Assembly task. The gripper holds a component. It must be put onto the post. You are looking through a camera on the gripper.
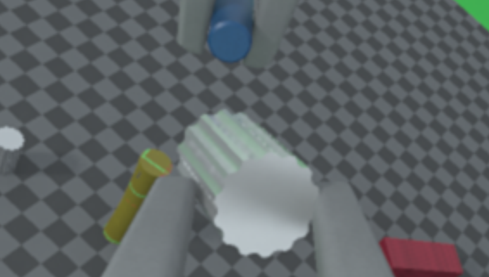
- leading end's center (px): (222,155)
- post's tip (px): (229,43)
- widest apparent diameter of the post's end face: 38 px
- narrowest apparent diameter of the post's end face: 36 px
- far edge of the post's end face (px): (227,61)
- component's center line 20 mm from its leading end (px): (263,201)
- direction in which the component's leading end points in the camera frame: [-0.33, -0.38, 0.87]
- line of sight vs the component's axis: 24 degrees
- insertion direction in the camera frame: [0.00, -0.57, 0.82]
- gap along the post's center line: 0.033 m
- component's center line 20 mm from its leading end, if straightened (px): (215,231)
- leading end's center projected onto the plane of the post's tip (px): (230,68)
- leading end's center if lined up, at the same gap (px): (220,127)
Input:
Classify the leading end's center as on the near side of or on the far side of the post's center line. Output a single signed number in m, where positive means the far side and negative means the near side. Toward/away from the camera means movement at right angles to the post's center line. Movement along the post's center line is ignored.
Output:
0.005
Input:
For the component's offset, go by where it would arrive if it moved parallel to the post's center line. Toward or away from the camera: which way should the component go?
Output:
Toward the camera
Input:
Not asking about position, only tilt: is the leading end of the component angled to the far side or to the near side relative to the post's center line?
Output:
far side
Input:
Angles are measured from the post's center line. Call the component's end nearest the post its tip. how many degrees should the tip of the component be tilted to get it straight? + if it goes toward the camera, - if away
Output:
+14°
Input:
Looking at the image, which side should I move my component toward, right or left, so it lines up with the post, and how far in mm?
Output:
Left, 1 mm
